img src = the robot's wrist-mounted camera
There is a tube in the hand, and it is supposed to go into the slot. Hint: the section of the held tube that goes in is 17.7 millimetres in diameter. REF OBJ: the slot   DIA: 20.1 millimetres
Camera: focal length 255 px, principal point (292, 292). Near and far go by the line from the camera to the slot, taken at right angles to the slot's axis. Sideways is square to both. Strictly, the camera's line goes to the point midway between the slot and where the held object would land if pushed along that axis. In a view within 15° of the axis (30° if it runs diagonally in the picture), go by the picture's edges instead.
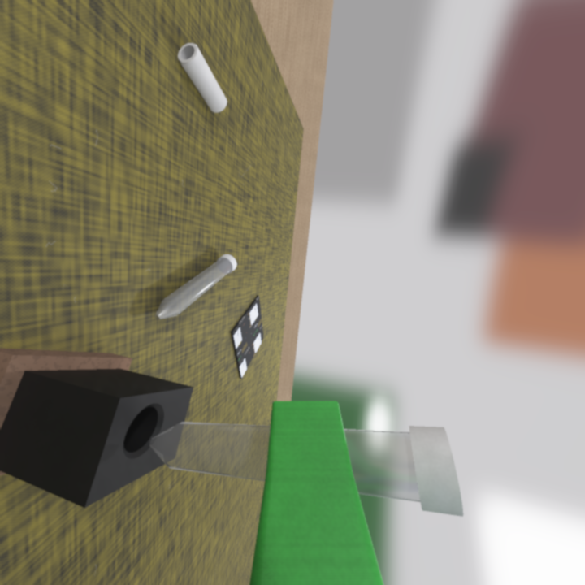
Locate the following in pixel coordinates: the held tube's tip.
(154, 442)
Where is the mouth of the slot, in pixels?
(145, 429)
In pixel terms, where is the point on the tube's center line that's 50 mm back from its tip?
(245, 450)
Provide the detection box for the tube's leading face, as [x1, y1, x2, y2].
[149, 436, 158, 447]
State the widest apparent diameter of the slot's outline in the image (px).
52 px
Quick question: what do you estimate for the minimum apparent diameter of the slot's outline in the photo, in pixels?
25 px
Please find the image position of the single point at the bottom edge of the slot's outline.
(132, 453)
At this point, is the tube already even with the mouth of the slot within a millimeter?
No
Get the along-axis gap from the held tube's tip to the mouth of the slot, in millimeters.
7.8 mm
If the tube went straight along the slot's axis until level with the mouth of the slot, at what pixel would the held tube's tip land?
(140, 437)
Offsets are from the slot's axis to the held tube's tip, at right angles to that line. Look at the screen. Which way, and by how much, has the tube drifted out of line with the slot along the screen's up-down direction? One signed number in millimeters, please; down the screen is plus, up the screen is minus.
+3.5 mm
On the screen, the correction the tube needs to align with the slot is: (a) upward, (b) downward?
(a) upward
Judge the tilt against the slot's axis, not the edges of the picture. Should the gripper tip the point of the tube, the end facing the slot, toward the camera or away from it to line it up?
Toward the camera
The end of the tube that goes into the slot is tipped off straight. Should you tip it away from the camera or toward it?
toward
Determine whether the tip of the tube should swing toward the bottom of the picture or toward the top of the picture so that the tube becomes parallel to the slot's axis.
Up
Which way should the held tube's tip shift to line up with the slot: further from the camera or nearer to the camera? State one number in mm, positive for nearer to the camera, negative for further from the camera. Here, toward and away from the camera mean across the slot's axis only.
-0.7
